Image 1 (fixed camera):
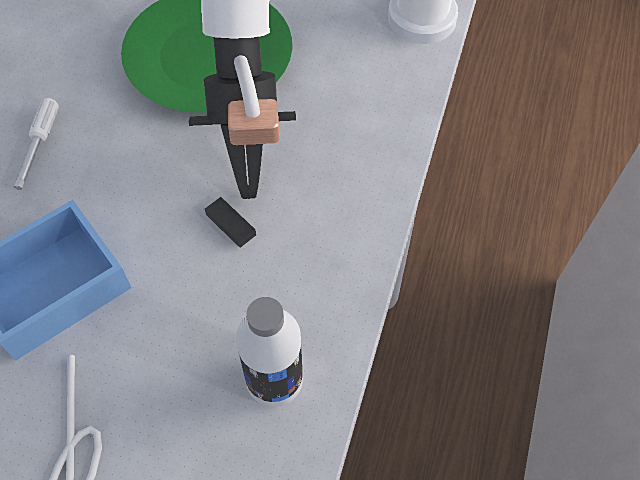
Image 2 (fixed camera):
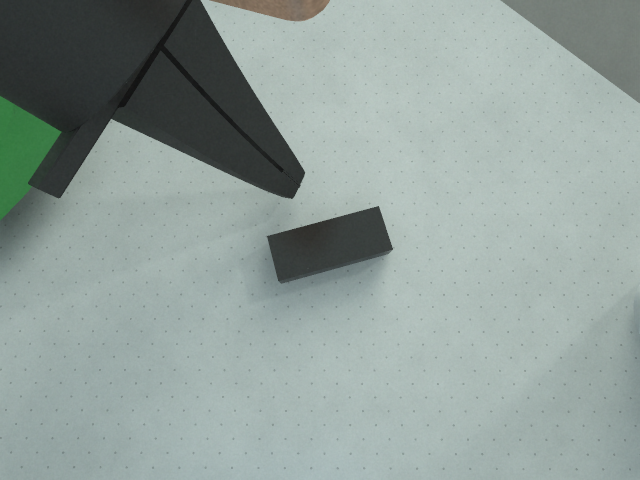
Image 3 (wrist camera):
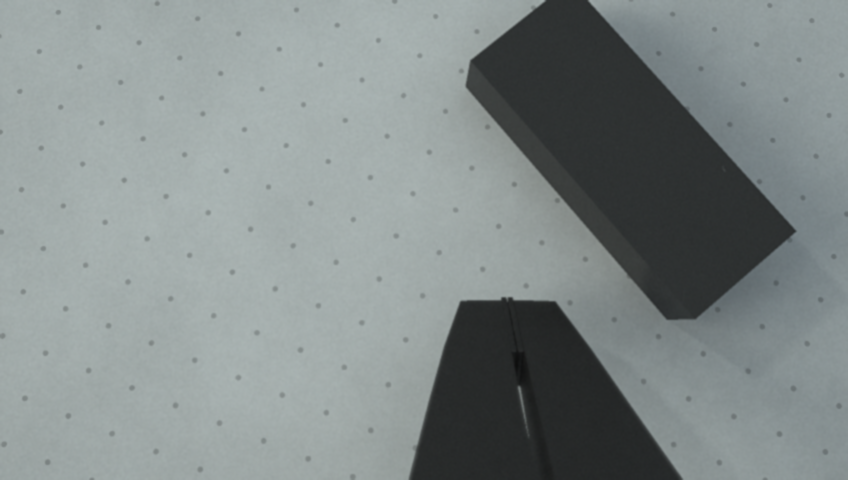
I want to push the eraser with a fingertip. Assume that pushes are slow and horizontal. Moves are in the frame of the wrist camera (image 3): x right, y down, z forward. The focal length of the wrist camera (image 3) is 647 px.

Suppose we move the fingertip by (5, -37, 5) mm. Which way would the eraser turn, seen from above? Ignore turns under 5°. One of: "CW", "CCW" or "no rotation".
CW

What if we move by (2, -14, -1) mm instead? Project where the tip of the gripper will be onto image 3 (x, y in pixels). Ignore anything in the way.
(519, 231)
